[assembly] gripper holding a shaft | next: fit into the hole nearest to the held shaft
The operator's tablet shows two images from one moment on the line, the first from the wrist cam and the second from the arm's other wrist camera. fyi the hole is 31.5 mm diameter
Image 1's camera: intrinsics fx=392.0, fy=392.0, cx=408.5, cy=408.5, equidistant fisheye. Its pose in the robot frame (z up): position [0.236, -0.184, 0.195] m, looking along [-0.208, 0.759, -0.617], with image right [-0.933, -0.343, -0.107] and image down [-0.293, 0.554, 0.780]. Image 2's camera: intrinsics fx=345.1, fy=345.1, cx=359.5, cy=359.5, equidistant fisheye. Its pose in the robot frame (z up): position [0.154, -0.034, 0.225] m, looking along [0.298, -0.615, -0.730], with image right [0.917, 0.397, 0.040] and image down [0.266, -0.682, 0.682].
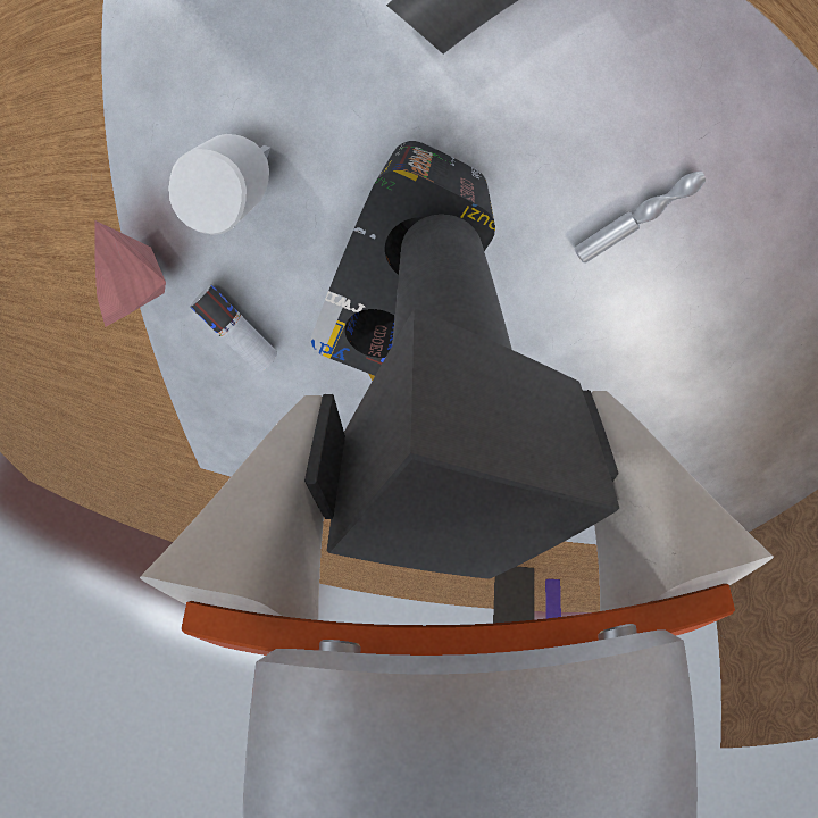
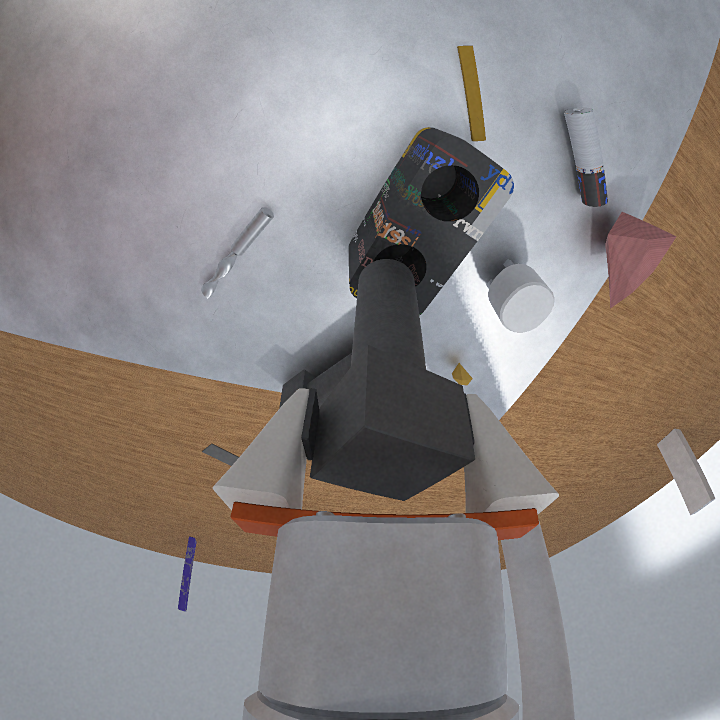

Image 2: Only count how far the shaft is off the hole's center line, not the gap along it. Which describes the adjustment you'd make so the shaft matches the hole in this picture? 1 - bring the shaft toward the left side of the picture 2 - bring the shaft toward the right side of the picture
2
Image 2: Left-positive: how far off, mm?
9 mm
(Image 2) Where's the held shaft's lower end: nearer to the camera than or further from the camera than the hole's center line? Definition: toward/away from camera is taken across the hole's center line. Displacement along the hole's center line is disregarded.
Further
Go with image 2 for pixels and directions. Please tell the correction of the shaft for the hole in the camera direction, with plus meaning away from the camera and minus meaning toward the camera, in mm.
-2 mm
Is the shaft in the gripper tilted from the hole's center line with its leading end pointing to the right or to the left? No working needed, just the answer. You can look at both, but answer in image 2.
Right
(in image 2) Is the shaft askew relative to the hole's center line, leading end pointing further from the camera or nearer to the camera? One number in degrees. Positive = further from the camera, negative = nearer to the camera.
-1.2
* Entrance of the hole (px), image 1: (423, 251)
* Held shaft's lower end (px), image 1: (441, 251)
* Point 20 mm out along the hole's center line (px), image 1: (418, 277)
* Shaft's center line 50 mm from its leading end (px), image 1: (449, 329)
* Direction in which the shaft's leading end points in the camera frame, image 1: [0.02, -0.75, 0.66]
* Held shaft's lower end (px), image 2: (386, 283)
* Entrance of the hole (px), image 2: (399, 269)
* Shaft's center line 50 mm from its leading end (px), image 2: (387, 345)
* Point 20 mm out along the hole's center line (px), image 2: (404, 287)
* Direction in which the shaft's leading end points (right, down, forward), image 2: [0.05, -0.71, 0.70]
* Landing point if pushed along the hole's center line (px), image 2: (385, 276)
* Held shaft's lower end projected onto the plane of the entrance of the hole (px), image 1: (442, 242)
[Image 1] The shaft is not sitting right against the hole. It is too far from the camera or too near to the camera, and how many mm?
Too near to the camera, by 6 mm.
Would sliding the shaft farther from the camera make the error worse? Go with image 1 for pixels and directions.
No
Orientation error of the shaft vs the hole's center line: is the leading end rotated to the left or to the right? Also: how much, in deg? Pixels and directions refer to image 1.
Left, 4.6°
